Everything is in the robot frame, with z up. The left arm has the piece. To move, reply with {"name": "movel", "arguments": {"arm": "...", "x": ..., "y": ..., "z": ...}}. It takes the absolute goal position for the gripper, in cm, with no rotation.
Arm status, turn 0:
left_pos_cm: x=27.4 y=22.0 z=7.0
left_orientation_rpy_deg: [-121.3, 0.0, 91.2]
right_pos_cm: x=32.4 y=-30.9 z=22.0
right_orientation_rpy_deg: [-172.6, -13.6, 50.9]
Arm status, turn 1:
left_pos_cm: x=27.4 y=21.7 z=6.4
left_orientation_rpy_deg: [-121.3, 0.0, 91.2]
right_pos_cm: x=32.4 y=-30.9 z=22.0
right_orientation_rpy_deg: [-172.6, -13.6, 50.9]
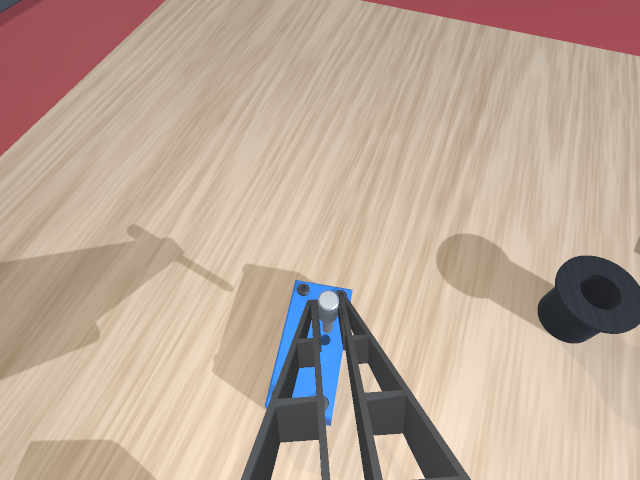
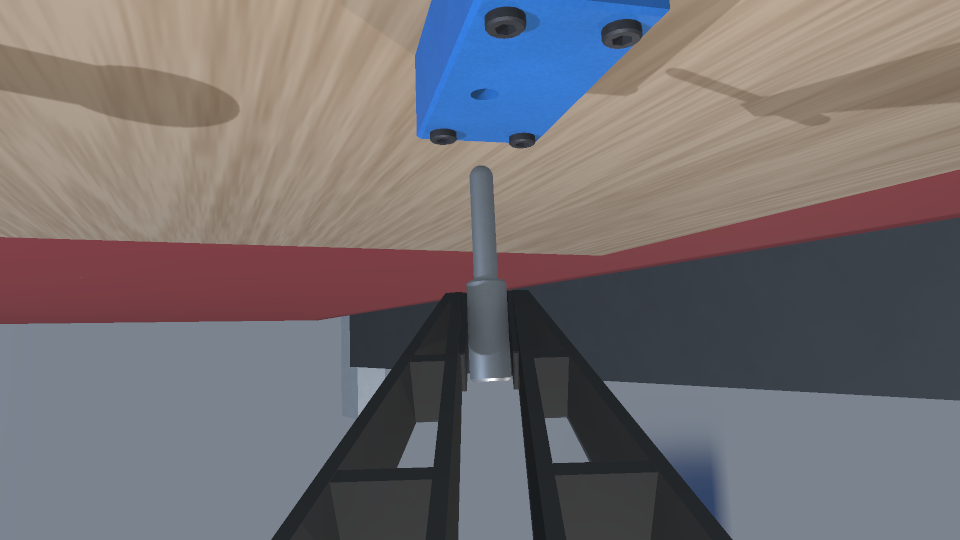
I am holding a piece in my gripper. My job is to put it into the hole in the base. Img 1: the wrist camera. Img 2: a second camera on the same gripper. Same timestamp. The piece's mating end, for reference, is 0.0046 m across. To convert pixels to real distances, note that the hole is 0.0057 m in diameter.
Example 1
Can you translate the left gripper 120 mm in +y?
{"name": "movel", "arguments": {"arm": "left", "x": 27.4, "y": 33.7, "z": 6.4}}

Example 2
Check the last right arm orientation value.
[-172.6, -13.6, 50.9]

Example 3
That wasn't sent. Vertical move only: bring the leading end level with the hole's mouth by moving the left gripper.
{"name": "movel", "arguments": {"arm": "left", "x": 27.4, "y": 21.7, "z": 4.9}}
